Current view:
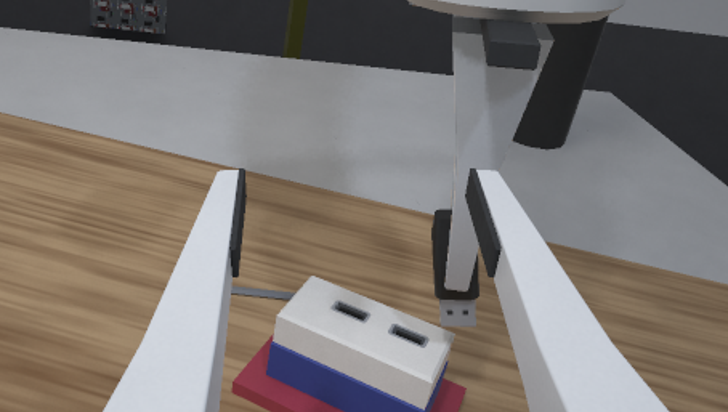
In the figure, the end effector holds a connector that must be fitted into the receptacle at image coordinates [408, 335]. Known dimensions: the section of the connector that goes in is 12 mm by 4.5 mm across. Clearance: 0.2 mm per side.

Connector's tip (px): (458, 323)
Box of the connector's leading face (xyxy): [440, 319, 476, 327]
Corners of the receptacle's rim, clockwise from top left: (394, 325), (426, 338), (422, 346), (390, 332)
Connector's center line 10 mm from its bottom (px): (457, 298)
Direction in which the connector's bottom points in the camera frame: [0.11, 0.94, 0.33]
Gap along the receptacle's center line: 14 mm
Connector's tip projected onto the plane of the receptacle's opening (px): (448, 354)
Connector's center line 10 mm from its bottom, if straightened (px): (465, 300)
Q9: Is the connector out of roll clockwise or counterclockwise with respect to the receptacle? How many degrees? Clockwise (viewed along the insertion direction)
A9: Counterclockwise, 15°
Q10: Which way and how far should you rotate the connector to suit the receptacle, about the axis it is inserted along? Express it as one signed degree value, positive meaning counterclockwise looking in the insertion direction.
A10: -15°
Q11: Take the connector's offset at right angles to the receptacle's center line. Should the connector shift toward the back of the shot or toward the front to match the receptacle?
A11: Toward the back
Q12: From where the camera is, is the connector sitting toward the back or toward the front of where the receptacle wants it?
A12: front
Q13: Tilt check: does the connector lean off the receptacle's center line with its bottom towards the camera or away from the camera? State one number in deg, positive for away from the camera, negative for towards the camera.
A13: -3
